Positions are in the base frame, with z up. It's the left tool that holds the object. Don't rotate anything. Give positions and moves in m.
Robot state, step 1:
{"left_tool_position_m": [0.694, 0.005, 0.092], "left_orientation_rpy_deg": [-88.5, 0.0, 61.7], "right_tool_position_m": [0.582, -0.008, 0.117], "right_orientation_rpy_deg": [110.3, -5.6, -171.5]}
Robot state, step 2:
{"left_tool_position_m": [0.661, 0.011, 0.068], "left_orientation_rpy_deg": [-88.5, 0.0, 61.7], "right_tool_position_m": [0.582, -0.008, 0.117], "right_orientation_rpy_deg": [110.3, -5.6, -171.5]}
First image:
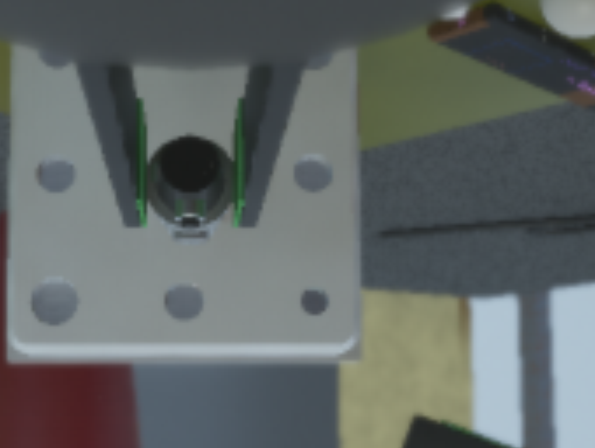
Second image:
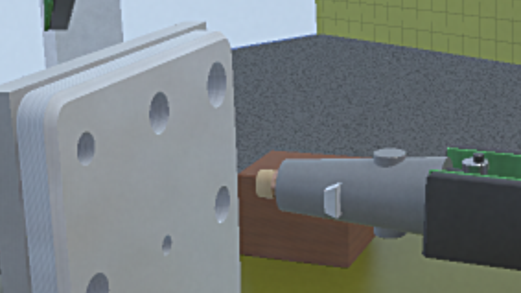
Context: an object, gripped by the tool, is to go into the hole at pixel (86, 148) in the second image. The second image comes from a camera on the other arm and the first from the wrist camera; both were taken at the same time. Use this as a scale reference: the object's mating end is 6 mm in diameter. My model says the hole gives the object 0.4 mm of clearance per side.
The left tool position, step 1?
[0.694, 0.005, 0.092]
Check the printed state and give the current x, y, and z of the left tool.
[0.661, 0.011, 0.068]
